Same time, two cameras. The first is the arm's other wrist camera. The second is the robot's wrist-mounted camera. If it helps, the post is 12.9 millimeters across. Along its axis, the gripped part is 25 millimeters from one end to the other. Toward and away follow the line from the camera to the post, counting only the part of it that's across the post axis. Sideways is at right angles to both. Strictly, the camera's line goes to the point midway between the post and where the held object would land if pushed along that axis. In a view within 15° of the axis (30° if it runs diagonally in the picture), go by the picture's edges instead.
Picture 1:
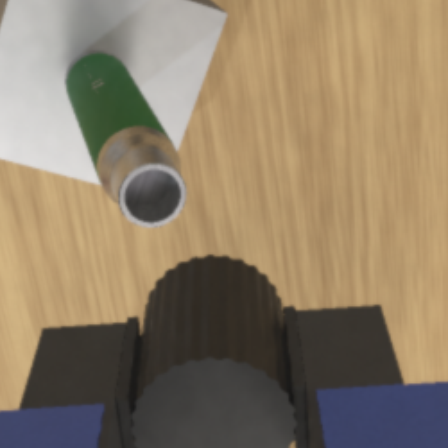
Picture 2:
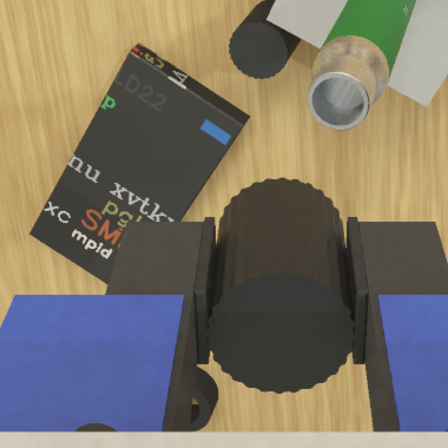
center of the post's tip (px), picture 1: (152, 196)
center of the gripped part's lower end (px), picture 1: (213, 315)
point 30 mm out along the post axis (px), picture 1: (187, 266)
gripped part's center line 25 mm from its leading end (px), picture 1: (213, 426)
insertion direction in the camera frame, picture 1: [-0.23, -0.39, 0.89]
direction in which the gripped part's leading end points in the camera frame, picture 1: [0.00, -0.44, 0.90]
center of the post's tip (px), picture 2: (337, 101)
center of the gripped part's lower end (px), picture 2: (280, 232)
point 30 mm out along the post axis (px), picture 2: (306, 171)
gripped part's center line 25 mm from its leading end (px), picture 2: (280, 334)
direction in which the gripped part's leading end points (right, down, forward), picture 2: [0.00, -0.44, 0.90]
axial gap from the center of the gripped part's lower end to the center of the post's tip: 4.83 cm
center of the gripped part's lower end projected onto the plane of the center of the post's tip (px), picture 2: (337, 106)
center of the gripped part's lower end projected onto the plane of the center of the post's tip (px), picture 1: (152, 191)

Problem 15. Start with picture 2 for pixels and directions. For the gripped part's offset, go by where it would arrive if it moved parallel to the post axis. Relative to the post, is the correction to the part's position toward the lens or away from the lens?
Toward the lens

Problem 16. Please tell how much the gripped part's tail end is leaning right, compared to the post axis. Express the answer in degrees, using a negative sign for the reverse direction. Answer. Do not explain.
12

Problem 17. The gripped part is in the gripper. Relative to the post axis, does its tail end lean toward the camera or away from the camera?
toward
